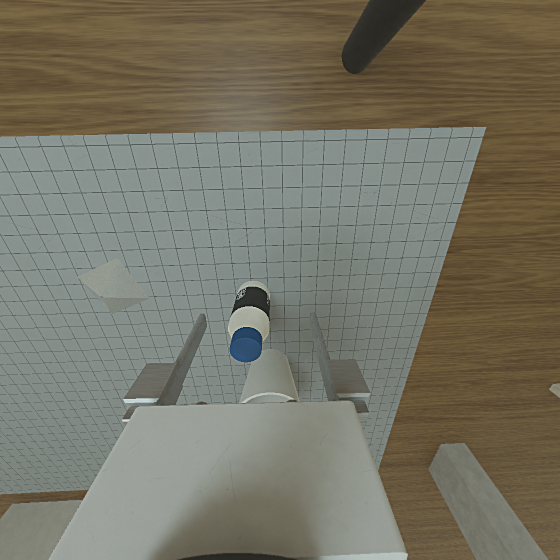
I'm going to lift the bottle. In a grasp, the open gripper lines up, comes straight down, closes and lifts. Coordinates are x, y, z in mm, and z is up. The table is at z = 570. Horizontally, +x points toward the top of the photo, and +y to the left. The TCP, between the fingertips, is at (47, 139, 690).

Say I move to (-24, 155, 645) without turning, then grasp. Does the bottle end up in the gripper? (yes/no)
no

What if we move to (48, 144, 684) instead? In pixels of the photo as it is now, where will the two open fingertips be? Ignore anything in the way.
(201, 313) and (300, 312)

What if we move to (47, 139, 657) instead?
(217, 295) and (303, 294)

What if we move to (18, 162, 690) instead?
(179, 353) and (275, 351)

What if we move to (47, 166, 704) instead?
(157, 333) and (269, 331)
